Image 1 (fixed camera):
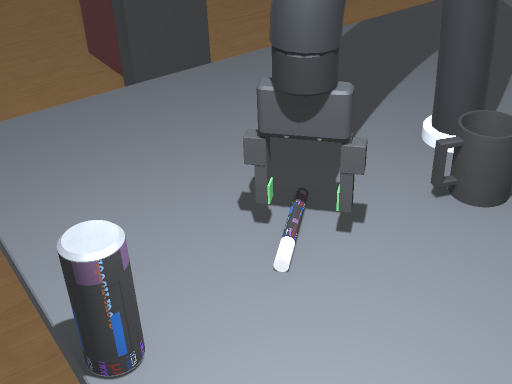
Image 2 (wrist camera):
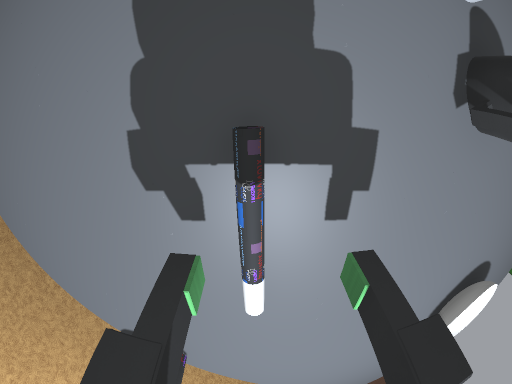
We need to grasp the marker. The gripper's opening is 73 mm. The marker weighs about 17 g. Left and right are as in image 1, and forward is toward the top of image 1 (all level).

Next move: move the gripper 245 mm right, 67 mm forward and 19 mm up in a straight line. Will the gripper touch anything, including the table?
Yes
